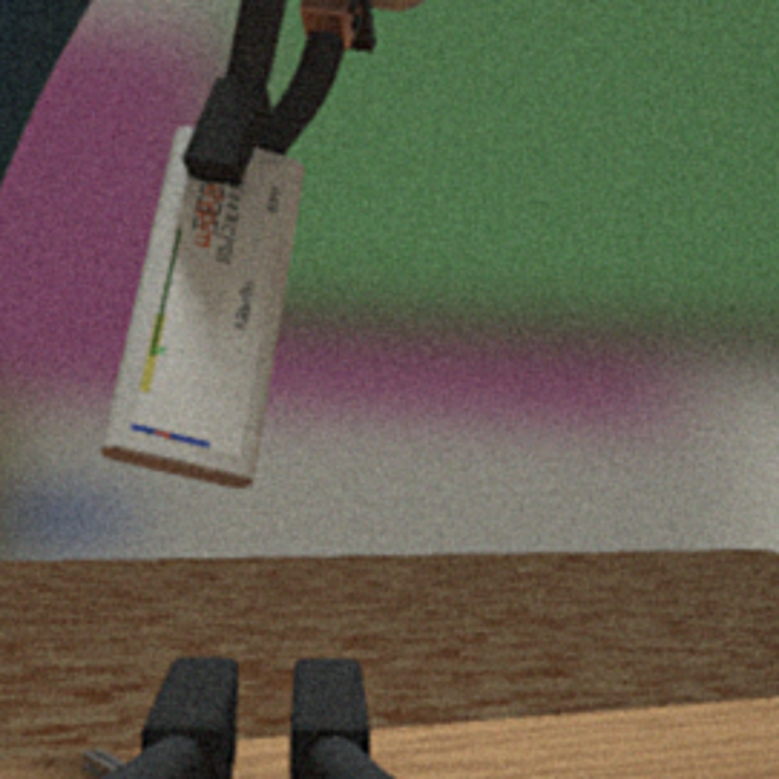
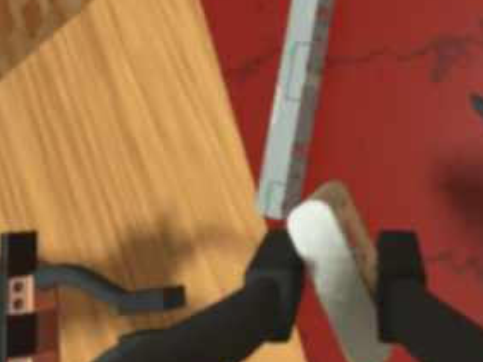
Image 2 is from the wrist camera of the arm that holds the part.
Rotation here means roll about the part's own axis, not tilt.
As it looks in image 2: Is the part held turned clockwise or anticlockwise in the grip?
anticlockwise
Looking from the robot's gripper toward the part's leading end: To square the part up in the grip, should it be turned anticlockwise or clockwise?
clockwise
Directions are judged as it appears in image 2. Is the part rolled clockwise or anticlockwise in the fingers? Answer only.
anticlockwise
